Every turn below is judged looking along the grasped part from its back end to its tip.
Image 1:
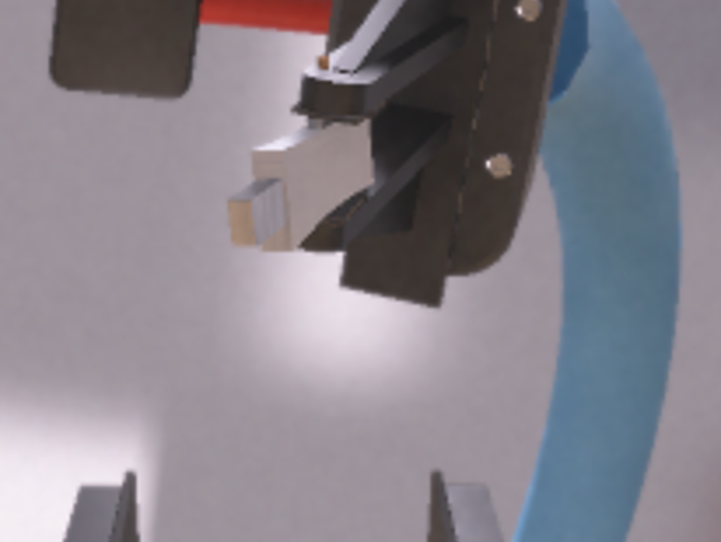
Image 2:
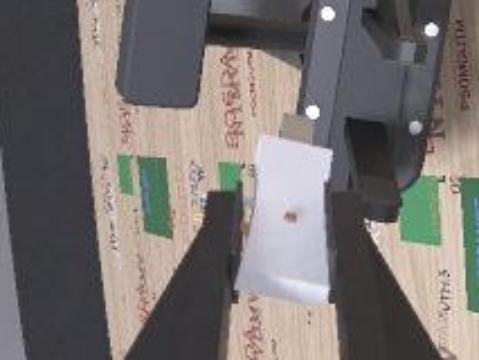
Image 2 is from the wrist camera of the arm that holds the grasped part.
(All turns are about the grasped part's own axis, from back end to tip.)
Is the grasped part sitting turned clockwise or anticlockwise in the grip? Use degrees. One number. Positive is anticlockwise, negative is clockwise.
-14
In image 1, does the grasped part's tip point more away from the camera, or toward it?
toward
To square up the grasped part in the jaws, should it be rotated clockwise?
no
